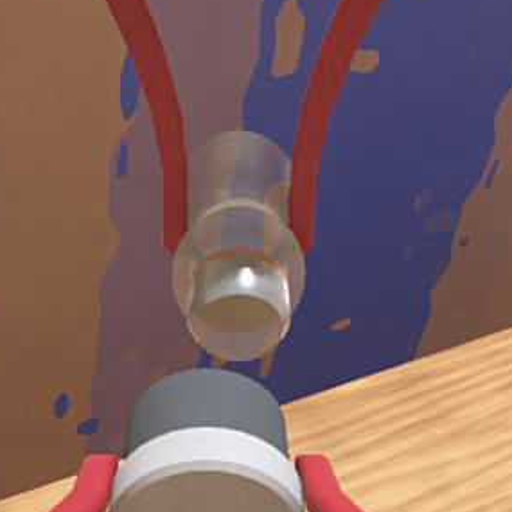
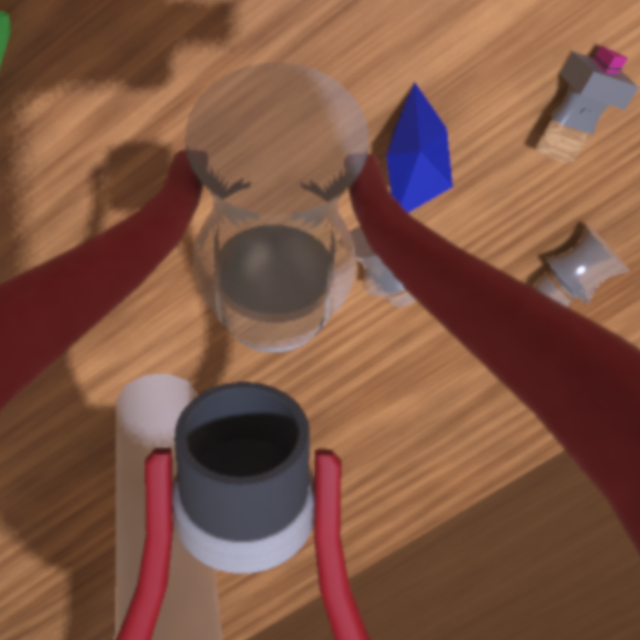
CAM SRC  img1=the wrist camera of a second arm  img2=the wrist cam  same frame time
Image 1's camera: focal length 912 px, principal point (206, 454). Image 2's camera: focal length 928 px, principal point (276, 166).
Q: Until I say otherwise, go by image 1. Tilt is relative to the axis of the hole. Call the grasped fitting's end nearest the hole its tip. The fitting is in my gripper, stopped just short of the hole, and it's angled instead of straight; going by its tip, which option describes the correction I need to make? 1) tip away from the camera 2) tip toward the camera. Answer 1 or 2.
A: 2

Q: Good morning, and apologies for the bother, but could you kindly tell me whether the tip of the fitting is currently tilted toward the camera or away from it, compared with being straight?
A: Away

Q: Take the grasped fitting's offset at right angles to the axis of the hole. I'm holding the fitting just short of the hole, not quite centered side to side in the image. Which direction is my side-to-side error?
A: Rightward.

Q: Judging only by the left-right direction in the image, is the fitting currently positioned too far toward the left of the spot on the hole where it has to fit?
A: No
